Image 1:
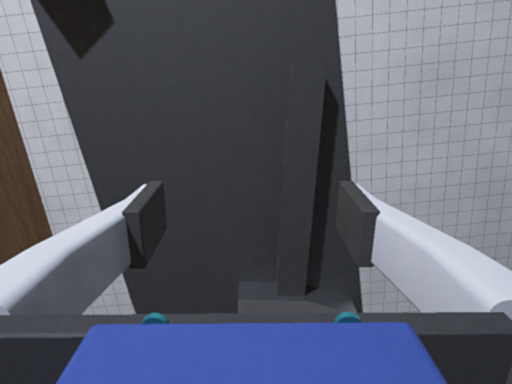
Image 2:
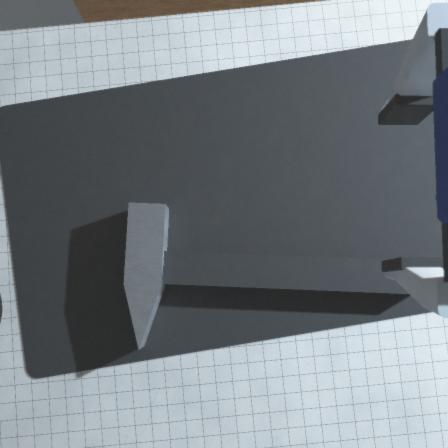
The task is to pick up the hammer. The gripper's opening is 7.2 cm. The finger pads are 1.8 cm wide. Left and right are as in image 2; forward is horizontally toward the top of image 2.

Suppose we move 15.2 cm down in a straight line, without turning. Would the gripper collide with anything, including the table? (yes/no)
yes
